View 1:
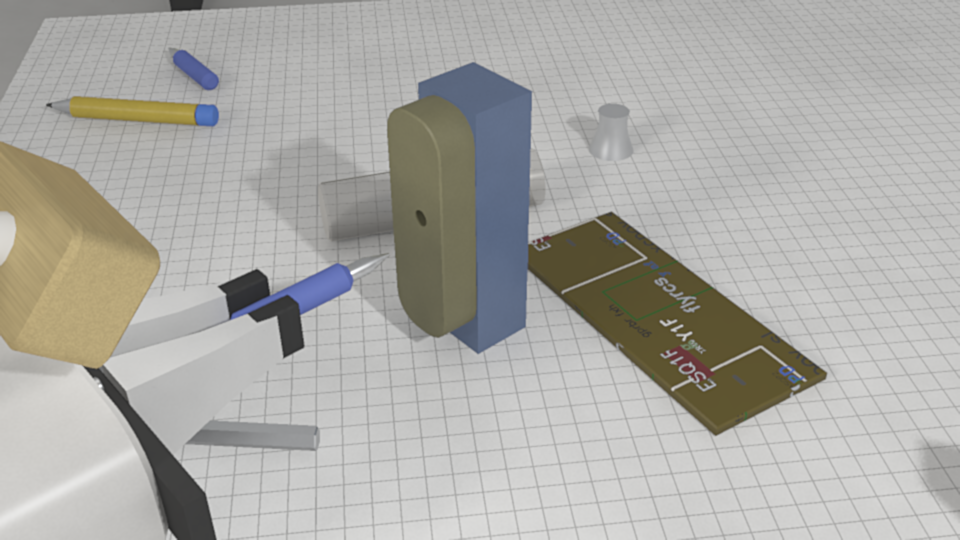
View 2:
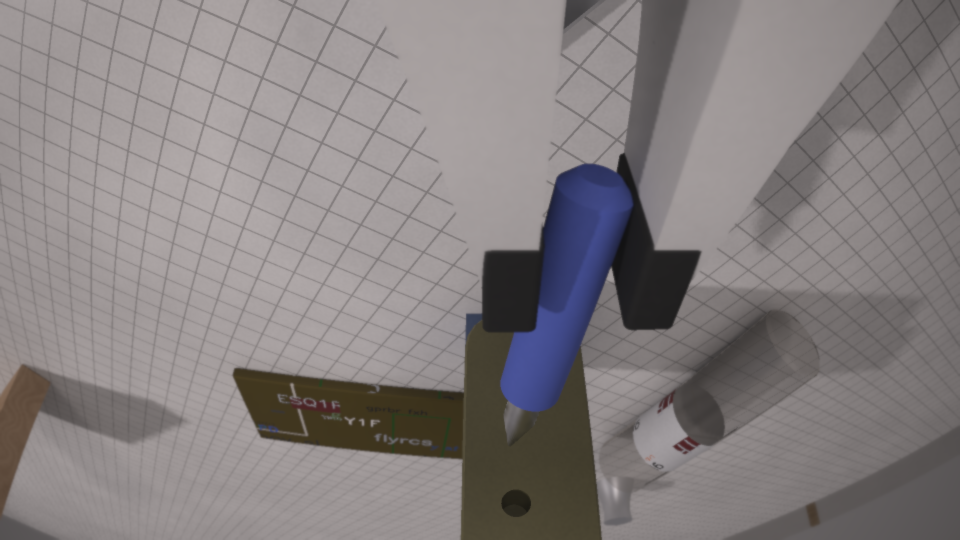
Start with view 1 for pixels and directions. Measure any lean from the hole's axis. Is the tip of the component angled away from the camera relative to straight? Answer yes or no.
no
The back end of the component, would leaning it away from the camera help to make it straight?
No
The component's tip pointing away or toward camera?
toward
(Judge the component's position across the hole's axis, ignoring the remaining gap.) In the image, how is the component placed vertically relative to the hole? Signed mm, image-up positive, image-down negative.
-6.0 mm
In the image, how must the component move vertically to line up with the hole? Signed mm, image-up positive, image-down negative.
+6.0 mm
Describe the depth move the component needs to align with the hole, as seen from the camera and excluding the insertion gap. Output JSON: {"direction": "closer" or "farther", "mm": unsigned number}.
{"direction": "closer", "mm": 3.0}
